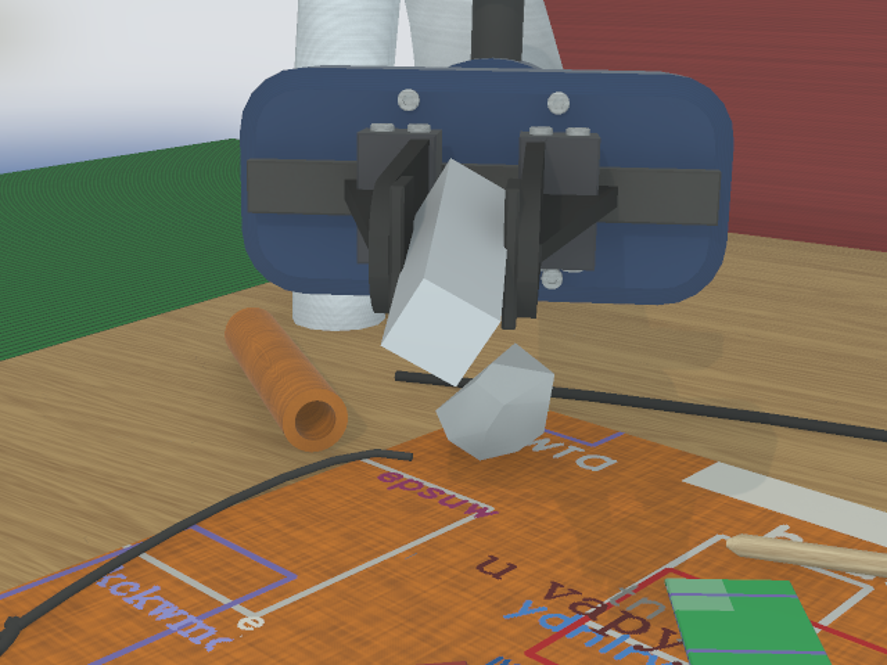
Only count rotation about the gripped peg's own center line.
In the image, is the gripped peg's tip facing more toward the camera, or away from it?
toward
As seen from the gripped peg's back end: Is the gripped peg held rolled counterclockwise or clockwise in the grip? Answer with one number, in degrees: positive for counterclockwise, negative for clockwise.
+30
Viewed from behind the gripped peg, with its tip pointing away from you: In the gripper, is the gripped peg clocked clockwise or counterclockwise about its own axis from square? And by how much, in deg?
counterclockwise, 30 deg
